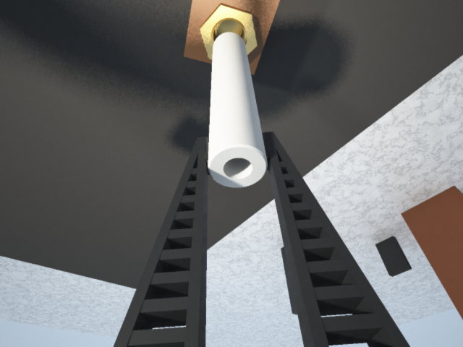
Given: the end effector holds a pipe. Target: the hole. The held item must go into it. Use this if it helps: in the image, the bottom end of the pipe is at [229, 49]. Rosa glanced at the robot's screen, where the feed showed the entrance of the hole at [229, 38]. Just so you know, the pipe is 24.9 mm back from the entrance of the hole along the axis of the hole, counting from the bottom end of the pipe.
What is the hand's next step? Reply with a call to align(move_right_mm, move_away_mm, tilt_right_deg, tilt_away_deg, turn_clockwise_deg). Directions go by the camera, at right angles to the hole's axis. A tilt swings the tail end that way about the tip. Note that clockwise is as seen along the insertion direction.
align(0.3, 0.0, 0, 0, 0)

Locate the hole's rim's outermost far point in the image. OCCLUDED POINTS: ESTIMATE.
[230, 54]

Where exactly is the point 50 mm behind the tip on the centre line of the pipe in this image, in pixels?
[231, 81]

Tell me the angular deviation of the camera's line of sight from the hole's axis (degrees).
18.1 degrees

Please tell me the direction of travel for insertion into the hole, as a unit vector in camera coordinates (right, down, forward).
[-0.03, -0.70, 0.71]

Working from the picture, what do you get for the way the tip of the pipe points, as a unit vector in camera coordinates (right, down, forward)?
[-0.03, -0.70, 0.71]

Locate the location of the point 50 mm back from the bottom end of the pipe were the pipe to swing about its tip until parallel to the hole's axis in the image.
[231, 81]

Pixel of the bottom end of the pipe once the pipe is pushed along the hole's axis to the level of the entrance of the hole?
[228, 38]
